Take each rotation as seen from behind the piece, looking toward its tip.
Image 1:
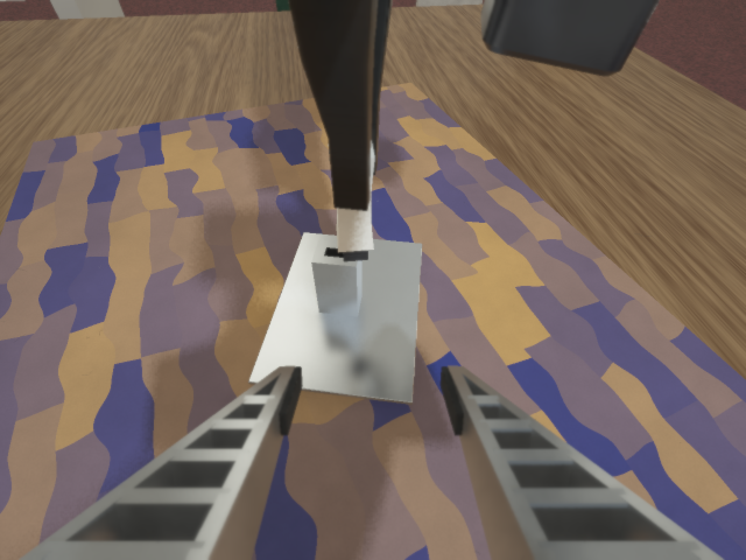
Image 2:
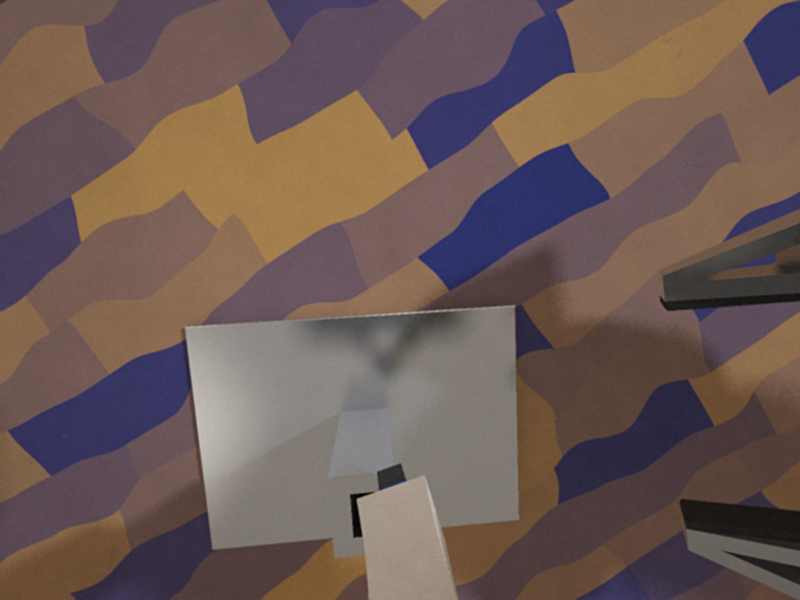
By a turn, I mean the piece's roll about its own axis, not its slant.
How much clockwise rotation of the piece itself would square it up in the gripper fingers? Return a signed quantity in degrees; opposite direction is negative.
+13.7
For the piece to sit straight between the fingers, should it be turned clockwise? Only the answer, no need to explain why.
yes
